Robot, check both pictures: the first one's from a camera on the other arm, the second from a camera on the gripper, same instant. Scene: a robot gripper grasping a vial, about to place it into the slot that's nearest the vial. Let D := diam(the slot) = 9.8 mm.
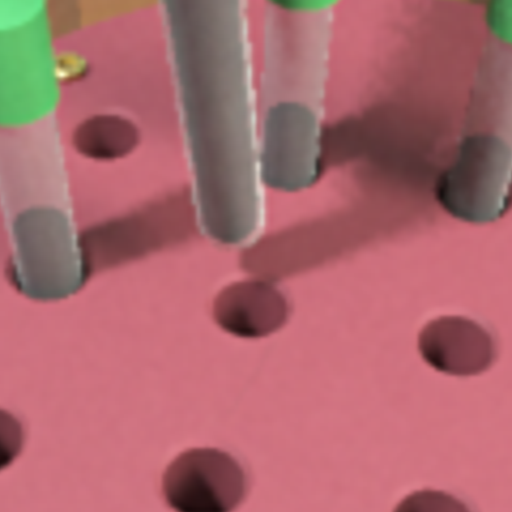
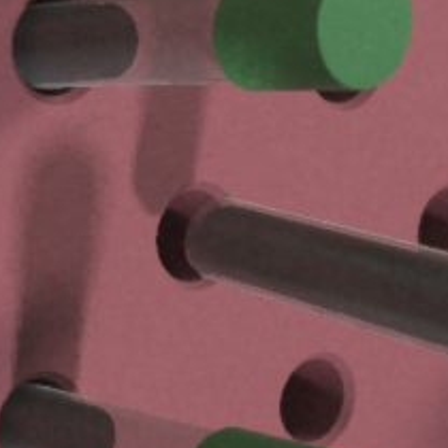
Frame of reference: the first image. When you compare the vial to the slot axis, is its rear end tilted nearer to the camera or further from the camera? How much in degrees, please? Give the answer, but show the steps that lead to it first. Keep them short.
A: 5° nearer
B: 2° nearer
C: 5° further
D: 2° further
If it were straight, the vial would be seen about 45° from end-on
It's seen about 40° from end-on
Its rear end leans 45 - 40 = 5° nearer to the camera, so its tip points further from the camera
=> A

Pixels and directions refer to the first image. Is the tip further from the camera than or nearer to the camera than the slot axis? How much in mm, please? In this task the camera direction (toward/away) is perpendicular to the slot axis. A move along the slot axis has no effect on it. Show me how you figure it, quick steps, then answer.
The first image: tip at (232, 227), slot at (250, 303)
The second image: tip at (214, 236), slot at (198, 236)
Let g be the gap along the axis, d the offset away from the first image's camera, and s the offset to the right in the first image
s ≈ -2.6 mm
In the first image it looks 9.3 mm out along the axis: 0.65 g + 0.76 d + 0.01 s = 9.3
In the second image it looks 1.5 mm out along the axis: 0.66 g - 0.65 d + 0.36 s = 1.5
Solving: g = 8.6 mm, d = 4.9 mm
=> further, 4.9 mm

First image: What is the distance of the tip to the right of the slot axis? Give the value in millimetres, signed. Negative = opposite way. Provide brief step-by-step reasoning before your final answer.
Tip at (232, 227), slot at (250, 303)
Gap along the axis ≈ 8.6 mm
Pushed straight in, it lands at (231, 274)
Its miss has a component of 19.6 px to the left
Scale that way ≈ 7.64 px/mm
Offset = 19.6 / 7.64 = 2.6 mm
=> -2.6

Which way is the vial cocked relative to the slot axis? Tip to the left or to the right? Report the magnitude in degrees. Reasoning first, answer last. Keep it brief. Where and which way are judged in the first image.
Tip at (232, 227)
30 mm back along its center line: (205, 25)
If it were straight, that would be at (236, 8)
The difference has a component of 30.6 px to the left
At about 10.14 px/mm, that's 30.6 / 10.14 = 3.0 mm
Its rear end leans asin(3.0 / 30) = 6° that way, so its tip points to the right
=> right, 6°

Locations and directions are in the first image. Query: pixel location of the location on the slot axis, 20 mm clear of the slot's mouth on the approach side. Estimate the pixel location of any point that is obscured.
(255, 187)

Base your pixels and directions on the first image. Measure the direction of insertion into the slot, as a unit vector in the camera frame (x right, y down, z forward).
[-0.03, 0.52, 0.86]

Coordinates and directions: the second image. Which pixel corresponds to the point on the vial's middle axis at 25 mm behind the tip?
(414, 294)

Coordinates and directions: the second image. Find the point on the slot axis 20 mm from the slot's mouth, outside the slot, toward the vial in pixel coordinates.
(343, 251)

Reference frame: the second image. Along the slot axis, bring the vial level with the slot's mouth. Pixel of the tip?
(157, 231)
